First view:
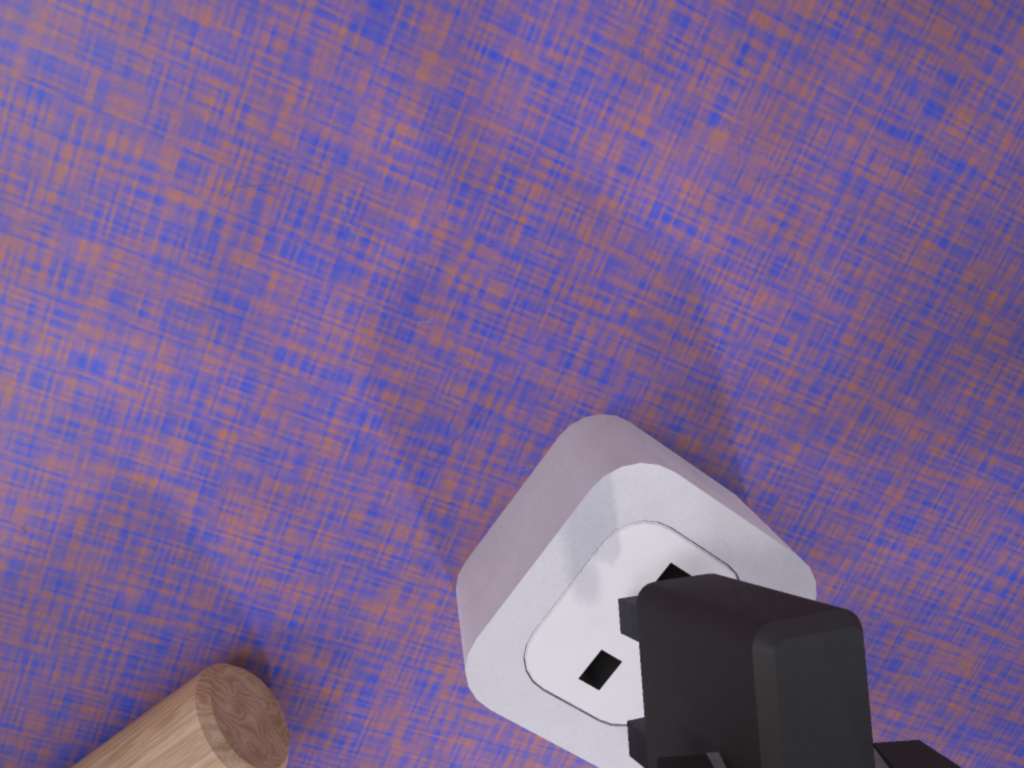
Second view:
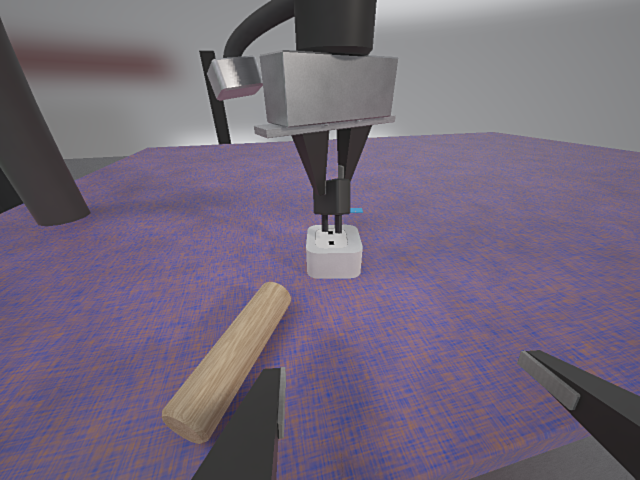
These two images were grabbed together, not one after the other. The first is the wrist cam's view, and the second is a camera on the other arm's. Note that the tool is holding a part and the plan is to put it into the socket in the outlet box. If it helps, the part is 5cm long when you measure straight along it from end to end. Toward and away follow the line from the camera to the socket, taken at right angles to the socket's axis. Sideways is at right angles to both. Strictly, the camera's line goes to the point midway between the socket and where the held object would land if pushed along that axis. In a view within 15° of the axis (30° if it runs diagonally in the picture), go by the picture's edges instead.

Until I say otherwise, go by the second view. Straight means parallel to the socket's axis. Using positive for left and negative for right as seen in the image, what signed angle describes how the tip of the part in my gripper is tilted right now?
-2°
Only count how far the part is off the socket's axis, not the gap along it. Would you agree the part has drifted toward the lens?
Yes
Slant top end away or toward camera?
toward
